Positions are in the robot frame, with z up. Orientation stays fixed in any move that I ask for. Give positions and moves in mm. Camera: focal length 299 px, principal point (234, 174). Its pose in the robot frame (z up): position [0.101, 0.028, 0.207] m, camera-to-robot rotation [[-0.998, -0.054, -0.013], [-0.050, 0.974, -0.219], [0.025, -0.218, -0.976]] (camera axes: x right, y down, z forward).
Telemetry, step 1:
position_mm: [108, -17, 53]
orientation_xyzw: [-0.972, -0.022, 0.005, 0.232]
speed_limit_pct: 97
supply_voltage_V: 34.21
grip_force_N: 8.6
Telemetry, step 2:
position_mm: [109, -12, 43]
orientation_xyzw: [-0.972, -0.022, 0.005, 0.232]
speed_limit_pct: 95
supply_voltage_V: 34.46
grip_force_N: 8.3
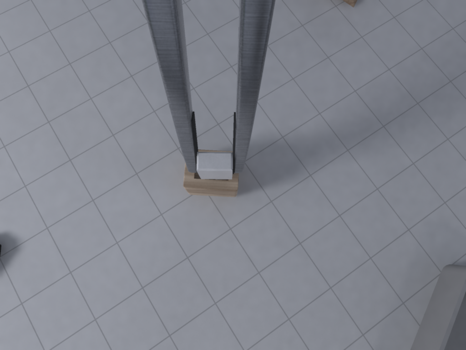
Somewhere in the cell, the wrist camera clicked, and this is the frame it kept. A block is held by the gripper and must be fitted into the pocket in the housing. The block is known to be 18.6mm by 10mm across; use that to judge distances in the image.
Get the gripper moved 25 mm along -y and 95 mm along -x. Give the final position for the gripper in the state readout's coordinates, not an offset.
[14, -37, 43]
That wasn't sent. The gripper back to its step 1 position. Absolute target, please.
[108, -17, 53]
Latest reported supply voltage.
34.46 V
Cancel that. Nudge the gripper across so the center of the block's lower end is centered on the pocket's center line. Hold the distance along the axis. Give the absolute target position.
[112, -14, 43]
